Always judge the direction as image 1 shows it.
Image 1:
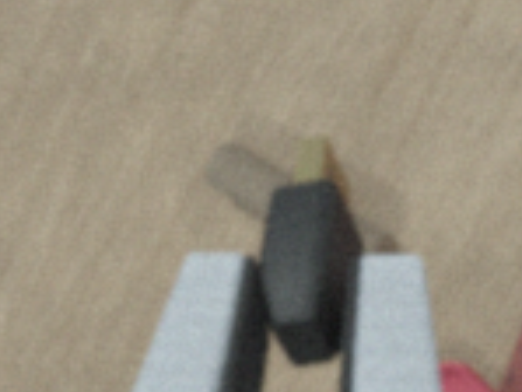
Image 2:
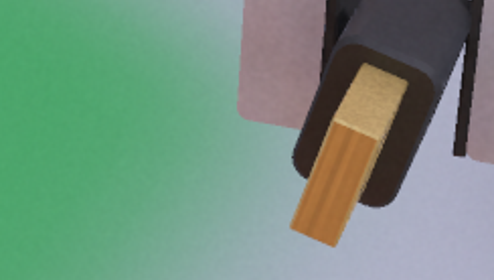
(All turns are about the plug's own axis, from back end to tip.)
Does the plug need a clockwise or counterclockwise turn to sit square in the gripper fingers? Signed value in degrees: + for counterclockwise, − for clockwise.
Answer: -15
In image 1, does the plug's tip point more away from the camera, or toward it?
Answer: Away
